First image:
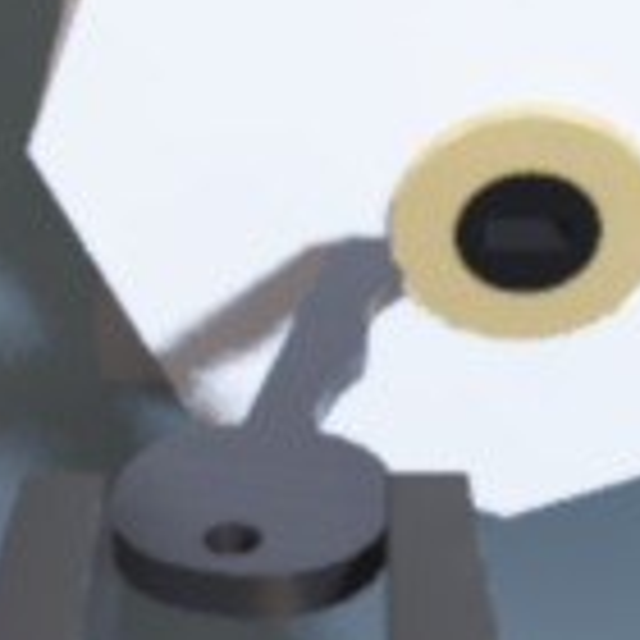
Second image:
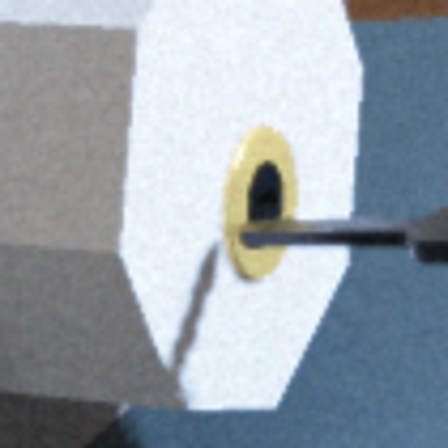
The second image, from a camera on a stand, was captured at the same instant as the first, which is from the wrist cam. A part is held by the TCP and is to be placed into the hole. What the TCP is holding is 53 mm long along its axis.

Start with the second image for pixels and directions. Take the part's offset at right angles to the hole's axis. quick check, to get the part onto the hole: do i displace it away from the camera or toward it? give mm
away from the camera, 11.9 mm
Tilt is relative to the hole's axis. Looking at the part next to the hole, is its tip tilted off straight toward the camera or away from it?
Its tip is tilted off away from the camera.
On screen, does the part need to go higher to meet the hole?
Yes
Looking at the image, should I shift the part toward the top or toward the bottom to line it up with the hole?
Shift it toward the top of the image.
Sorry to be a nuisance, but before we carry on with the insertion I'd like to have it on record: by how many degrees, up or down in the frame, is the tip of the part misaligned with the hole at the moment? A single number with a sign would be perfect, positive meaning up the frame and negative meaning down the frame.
-4°
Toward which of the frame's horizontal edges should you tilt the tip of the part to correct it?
Toward the top edge
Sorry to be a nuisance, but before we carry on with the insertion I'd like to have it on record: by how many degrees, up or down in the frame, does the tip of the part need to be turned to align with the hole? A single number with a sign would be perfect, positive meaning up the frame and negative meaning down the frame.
+4°
